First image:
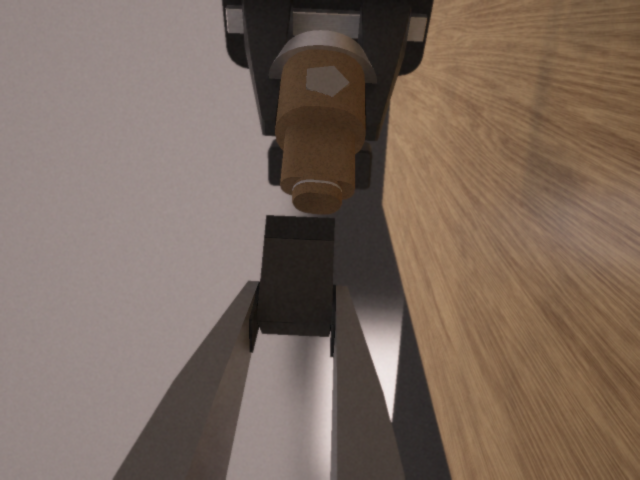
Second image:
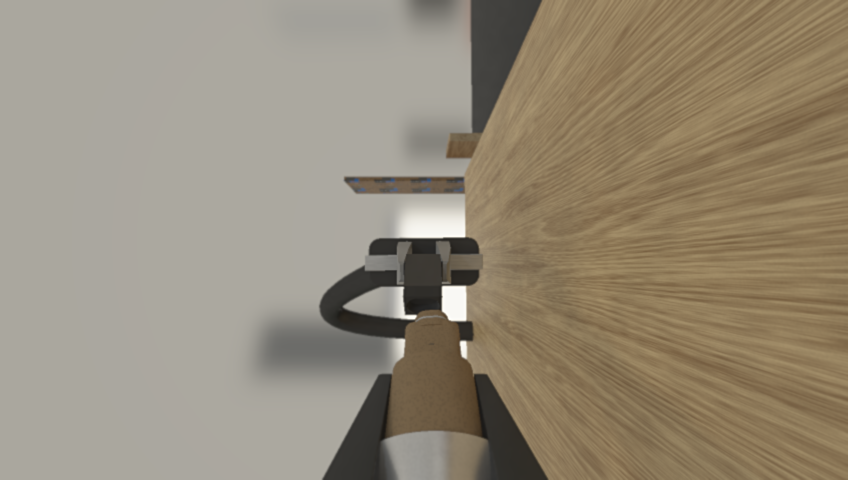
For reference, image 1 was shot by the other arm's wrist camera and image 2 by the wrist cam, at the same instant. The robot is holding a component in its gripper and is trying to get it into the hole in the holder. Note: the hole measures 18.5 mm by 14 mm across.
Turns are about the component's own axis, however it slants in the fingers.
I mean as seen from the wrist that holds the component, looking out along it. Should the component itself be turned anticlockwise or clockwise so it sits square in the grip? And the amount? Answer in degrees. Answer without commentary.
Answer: Clockwise, 4°

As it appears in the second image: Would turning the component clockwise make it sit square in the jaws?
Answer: Yes
